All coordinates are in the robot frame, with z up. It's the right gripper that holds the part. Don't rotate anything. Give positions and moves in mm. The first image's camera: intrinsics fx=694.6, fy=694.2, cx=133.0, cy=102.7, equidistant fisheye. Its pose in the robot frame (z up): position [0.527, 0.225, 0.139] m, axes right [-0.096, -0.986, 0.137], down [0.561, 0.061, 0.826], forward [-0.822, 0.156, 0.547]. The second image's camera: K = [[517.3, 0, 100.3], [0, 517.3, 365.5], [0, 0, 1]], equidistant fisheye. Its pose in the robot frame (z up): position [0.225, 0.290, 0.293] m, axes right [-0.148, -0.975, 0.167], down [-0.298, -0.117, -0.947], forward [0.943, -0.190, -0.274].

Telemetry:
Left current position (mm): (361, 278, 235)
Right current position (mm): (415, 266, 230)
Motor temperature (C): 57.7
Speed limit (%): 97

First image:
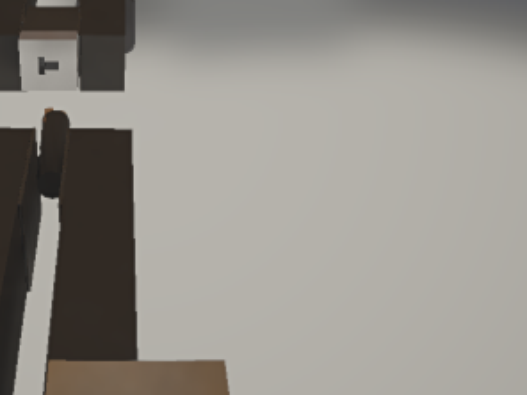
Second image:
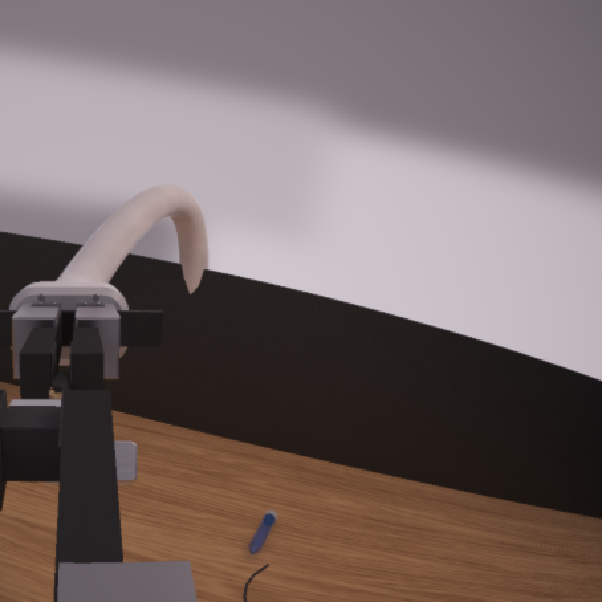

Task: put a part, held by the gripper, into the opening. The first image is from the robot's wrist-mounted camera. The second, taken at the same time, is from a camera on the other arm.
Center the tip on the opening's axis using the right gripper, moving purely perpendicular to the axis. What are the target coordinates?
(416, 270, 230)
